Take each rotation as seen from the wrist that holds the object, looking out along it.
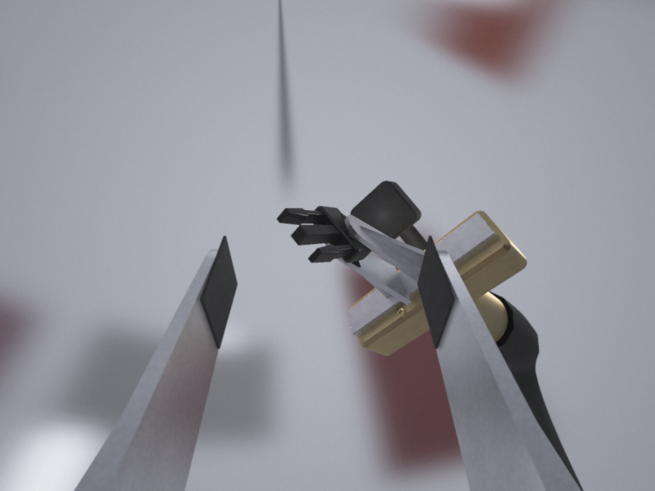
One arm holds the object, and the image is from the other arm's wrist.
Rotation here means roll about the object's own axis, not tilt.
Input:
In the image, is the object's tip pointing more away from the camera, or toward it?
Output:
Toward
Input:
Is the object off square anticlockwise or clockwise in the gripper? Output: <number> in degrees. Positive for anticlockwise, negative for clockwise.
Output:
-4
